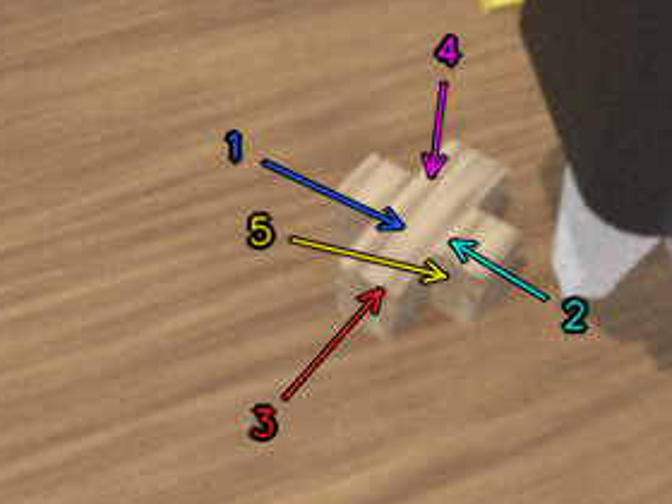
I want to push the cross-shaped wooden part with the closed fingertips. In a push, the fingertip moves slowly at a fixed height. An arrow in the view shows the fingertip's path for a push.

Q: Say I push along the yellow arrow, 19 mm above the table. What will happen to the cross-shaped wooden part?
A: It slides, and turns counterclockwise by about 40° (seen from above).

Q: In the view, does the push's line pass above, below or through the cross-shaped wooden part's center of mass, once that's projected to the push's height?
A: Below it

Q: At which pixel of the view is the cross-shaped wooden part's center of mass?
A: (422, 239)

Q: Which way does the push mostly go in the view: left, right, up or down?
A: right

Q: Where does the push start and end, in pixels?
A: From (291, 239) to (444, 276)
